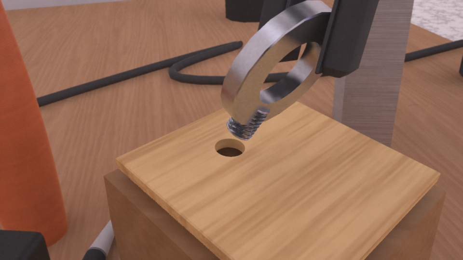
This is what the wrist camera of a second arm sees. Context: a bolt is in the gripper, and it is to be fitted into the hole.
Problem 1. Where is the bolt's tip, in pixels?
(238, 130)
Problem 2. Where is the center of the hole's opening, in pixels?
(229, 147)
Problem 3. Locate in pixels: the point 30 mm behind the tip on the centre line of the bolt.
(303, 41)
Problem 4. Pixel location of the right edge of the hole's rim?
(245, 148)
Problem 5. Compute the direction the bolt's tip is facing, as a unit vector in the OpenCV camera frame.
[-0.51, 0.71, 0.48]
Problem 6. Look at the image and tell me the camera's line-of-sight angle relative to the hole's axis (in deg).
53 degrees
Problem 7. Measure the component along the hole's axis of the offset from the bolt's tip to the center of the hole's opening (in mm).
10.4 mm
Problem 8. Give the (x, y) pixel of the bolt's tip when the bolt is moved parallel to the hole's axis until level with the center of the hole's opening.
(235, 160)
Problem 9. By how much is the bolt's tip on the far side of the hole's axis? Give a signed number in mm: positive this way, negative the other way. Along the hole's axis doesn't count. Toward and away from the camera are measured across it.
-6.0
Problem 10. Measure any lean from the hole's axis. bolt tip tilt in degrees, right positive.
-27
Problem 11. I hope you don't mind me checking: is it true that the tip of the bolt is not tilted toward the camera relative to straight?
No
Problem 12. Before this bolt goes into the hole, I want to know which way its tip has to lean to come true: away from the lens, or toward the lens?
Away from the lens
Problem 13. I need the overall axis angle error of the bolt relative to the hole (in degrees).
28 degrees
